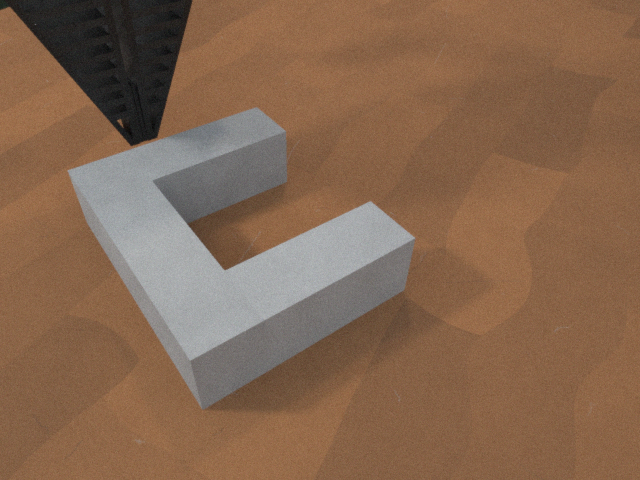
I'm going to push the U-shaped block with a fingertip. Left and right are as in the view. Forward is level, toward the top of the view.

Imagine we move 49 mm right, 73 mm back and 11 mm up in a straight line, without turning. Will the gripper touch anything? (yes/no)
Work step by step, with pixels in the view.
Path of the gripper's tip: (139, 136) to (217, 224)
Height above the table: 22 mm to 33 mm
After 13 mm, a finger hits the U-shaped block at (167, 137).
Answer: yes
